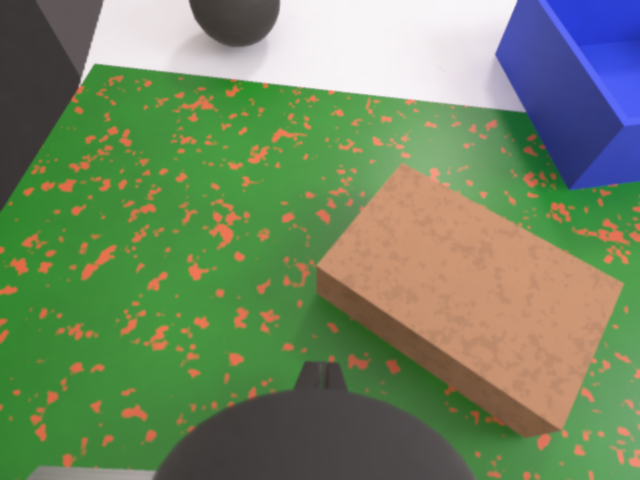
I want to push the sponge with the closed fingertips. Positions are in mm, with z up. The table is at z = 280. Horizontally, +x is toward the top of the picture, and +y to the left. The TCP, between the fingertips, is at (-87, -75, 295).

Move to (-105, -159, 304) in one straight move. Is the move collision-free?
No.

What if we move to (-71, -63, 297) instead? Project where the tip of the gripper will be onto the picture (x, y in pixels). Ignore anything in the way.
(291, 327)

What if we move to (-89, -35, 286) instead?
(223, 378)

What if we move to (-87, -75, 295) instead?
(321, 370)

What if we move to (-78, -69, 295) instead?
(305, 347)

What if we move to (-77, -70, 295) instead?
(309, 343)
